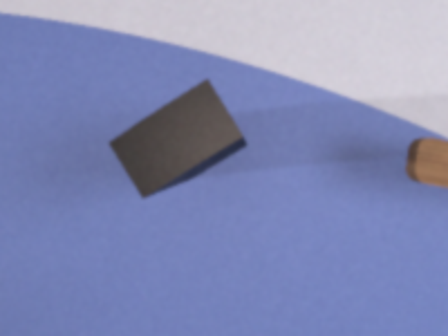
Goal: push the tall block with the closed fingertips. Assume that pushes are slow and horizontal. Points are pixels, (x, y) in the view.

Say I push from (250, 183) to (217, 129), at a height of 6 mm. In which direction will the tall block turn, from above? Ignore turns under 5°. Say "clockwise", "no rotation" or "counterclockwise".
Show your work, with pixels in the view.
In the view, it goes mostly up.
The center of mass is at (197, 143). Projected to the push's height, it's at (209, 146).
The push's line passes right of the center of mass.
Pushing up, right of the center of mass, turns it counterclockwise.
Answer: counterclockwise
